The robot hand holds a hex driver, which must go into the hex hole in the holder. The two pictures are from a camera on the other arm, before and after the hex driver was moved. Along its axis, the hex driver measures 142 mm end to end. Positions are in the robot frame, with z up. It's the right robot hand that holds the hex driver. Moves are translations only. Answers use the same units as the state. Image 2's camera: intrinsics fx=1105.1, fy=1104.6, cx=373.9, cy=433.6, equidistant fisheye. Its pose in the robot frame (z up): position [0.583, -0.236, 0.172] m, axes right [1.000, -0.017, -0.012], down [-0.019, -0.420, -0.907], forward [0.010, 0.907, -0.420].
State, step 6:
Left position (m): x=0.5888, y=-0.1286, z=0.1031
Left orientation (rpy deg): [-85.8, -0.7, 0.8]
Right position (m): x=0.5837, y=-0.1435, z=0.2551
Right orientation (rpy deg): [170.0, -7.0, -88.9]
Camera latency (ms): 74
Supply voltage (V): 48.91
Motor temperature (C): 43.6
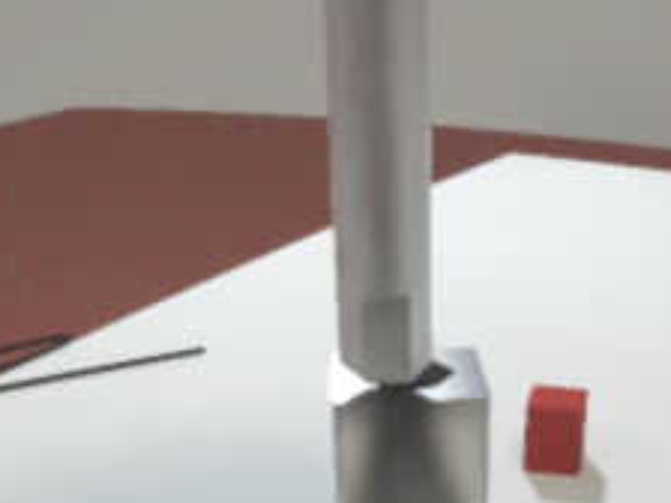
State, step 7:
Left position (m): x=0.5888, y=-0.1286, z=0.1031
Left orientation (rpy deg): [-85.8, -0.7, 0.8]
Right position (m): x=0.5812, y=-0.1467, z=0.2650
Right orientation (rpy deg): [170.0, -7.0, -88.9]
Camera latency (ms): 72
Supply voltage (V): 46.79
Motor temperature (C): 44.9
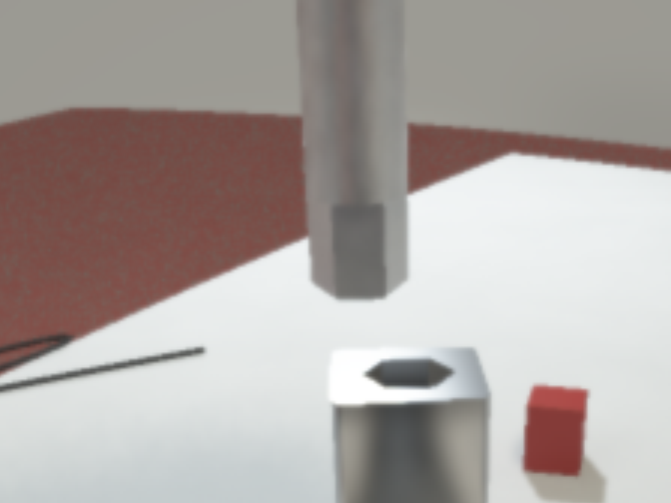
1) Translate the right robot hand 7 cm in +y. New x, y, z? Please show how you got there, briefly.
Now at x=0.5812, y=-0.1467, z=0.2650
Move by x=0.0000, y=0.0700, z=0.0000
x: 0.5812 + 0.0000 = 0.5812
y: -0.1467 + 0.0700 = -0.0767
z: 0.2650 + 0.0000 = 0.2650
=> x=0.5812, y=-0.0767, z=0.2650
